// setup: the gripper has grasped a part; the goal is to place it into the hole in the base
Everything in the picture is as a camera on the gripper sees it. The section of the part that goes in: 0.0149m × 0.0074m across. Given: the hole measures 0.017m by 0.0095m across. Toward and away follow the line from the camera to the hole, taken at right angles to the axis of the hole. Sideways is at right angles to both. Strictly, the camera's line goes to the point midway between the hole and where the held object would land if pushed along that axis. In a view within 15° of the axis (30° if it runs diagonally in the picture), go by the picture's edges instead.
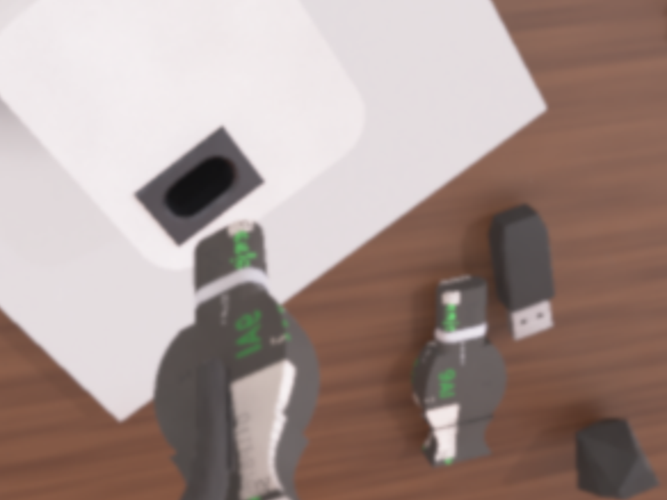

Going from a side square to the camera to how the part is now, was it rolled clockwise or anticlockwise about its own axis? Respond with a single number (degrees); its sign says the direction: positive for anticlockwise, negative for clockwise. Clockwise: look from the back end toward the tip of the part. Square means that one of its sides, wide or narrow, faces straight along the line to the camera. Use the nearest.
31.8
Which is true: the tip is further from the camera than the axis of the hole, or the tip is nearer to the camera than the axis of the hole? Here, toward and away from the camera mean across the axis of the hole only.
Nearer
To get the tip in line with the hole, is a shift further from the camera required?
Yes
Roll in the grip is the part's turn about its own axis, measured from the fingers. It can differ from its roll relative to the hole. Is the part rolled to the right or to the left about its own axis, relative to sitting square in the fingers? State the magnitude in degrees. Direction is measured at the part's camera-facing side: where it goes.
0.0°
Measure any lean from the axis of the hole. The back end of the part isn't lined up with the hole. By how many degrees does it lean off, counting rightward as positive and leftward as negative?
-17.5°
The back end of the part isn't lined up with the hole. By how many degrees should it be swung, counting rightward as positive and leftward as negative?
+17.5°
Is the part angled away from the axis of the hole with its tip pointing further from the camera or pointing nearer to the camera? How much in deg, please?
Nearer, 10.2°
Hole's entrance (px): [201, 189]
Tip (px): [228, 240]
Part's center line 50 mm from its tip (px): [238, 456]
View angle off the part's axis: 43.1°
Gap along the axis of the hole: 29.2 mm
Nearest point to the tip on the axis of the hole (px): [233, 248]
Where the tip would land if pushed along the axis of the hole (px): [196, 182]
